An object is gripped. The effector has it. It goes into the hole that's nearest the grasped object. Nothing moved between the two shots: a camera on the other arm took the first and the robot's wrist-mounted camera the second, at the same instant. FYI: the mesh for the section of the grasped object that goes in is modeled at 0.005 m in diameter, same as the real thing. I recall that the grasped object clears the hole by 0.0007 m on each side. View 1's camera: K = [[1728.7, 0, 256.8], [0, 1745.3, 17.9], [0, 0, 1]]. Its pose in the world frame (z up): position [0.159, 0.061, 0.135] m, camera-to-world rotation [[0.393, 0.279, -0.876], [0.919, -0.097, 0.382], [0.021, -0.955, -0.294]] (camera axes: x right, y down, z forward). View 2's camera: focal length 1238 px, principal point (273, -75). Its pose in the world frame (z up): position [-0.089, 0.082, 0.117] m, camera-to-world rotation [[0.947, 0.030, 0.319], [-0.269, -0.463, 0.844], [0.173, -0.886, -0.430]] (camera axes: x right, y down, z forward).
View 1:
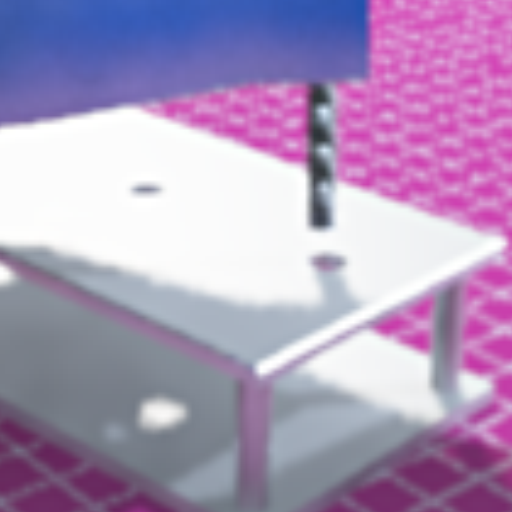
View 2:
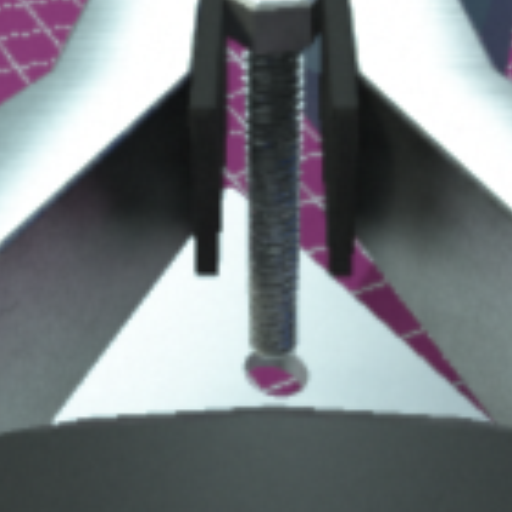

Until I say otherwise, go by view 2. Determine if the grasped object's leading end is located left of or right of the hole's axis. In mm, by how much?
left, 1 mm
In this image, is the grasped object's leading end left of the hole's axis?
yes
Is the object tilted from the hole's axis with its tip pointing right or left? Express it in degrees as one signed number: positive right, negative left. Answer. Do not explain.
10
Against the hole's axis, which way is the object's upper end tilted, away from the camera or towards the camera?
towards
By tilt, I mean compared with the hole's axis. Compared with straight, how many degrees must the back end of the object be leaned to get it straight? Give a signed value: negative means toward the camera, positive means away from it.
+2°
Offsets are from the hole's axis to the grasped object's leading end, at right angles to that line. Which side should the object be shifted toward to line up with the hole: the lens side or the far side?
the far side
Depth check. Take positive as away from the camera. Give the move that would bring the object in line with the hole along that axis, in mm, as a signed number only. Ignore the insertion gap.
+1
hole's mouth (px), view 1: (327, 261)
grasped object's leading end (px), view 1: (321, 229)
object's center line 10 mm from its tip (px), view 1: (321, 161)
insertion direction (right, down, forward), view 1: [-0.02, 0.96, 0.29]
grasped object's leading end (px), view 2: (273, 341)
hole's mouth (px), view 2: (276, 371)
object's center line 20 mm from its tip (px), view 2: (273, 171)
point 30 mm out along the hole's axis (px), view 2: (336, 120)
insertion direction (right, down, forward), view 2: [-0.17, 0.89, 0.43]
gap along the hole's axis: 5 mm
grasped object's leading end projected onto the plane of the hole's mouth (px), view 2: (265, 376)
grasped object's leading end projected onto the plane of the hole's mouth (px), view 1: (320, 258)
